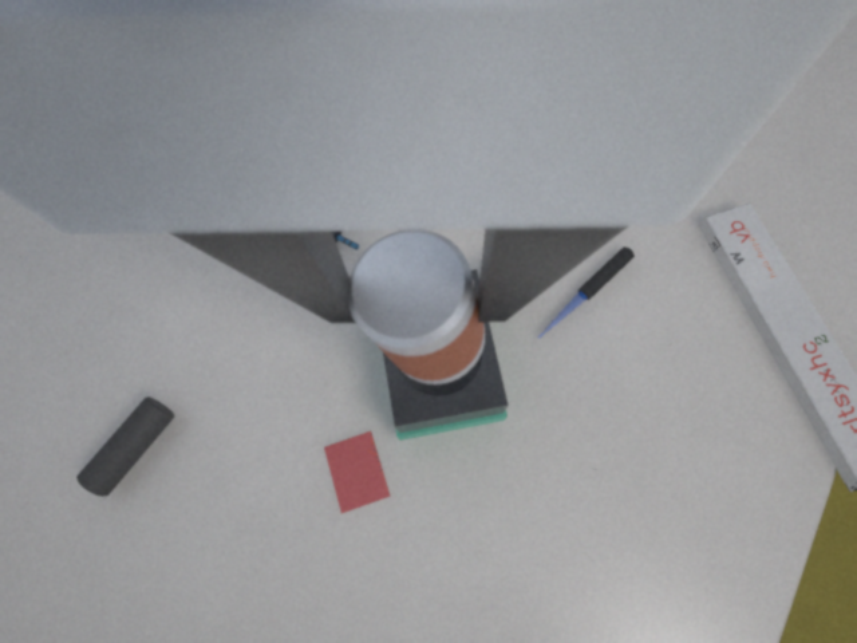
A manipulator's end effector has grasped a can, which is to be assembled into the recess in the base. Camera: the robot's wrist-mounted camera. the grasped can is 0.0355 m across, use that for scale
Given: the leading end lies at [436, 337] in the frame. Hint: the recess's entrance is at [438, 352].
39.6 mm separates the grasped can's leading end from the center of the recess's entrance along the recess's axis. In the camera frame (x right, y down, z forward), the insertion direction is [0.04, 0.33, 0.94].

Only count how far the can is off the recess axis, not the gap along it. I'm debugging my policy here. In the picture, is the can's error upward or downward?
Downward
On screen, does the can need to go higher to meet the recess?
Yes
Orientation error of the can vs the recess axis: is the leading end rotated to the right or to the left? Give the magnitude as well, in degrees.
7° right
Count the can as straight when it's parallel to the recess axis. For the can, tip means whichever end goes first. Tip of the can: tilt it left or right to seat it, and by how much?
Left by 7°
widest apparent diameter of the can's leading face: 86 px
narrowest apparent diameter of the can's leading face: 81 px
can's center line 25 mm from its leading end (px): [425, 315]
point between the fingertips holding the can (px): [417, 312]
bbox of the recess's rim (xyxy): [395, 312, 481, 395]
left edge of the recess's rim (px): [395, 353]
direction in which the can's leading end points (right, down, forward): [0.17, 0.32, 0.93]
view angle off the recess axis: 15°
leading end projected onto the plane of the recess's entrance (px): [439, 362]
